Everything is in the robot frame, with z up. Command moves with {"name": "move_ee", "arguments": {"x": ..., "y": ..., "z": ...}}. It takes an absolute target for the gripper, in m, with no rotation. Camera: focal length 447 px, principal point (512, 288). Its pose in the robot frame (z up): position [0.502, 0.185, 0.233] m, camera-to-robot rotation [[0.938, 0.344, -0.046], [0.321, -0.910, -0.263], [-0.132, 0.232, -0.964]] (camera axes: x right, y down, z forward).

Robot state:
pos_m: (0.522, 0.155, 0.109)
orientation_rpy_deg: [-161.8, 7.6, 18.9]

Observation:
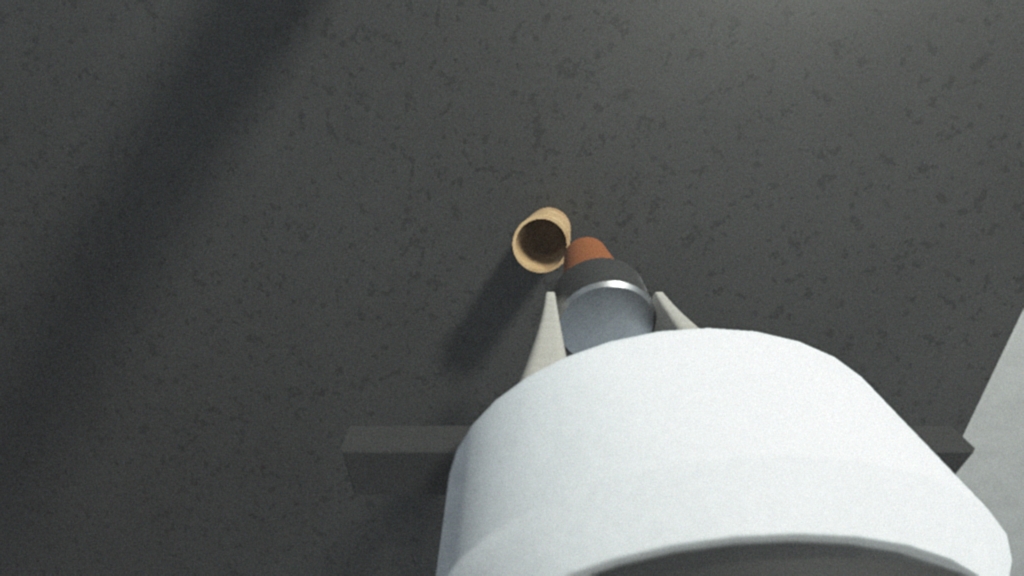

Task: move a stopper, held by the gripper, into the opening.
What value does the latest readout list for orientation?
[-161.8, 7.6, 18.9]
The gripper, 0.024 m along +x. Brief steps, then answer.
Now at (0.522, 0.155, 0.109)
Move by (0.024, 0.000, 0.000)
x: 0.522 + 0.024 = 0.546
y: 0.155 + 0.000 = 0.155
z: 0.109 + 0.000 = 0.109
Final answer: {"name": "move_ee", "arguments": {"x": 0.546, "y": 0.155, "z": 0.109}}
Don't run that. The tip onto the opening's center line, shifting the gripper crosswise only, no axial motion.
{"name": "move_ee", "arguments": {"x": 0.506, "y": 0.150, "z": 0.109}}
